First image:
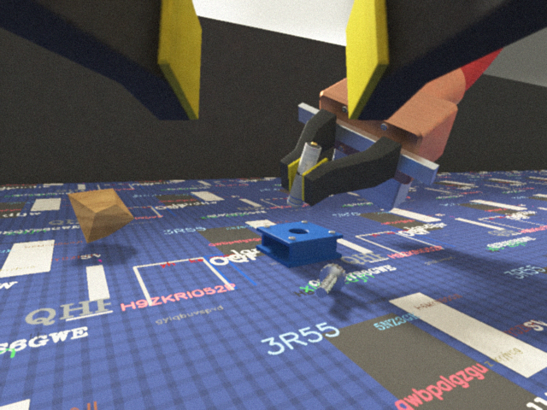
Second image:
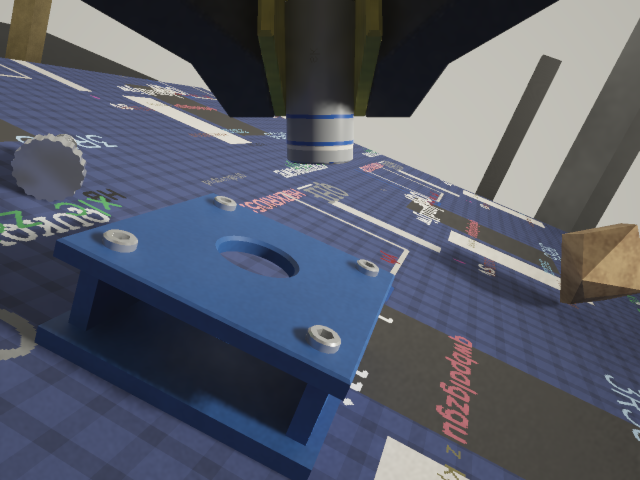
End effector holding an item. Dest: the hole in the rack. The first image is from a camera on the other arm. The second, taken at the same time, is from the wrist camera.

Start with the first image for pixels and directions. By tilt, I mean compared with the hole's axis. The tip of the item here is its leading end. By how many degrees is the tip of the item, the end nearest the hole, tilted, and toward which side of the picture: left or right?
14° to the left
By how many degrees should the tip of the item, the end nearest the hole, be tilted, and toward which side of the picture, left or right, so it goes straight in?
14° to the right
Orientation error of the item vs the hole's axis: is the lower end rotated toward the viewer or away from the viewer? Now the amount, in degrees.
Away, 16°
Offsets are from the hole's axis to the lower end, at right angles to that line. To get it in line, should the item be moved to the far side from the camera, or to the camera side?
To the camera side, 1 mm.
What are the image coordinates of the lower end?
x=294, y=204
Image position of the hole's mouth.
x=298, y=231
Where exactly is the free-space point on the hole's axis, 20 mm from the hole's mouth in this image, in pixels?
x=300, y=202
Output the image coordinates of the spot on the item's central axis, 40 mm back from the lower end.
x=311, y=151
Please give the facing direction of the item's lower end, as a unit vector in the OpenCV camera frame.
[-0.25, 0.85, 0.45]
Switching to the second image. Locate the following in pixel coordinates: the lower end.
x=320, y=160
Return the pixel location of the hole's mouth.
x=258, y=255
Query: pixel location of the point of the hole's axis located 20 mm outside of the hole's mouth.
x=298, y=142
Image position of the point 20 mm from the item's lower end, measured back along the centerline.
x=320, y=25
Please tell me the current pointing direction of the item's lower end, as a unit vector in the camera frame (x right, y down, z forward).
[0.00, 0.96, 0.27]
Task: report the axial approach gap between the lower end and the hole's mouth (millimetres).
18 mm
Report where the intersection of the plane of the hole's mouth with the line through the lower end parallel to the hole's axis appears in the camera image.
x=282, y=260
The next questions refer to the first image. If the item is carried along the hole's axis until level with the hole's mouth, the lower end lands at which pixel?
x=292, y=230
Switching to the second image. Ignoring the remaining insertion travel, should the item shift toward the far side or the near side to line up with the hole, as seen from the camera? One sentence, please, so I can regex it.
It should shift toward the near side.
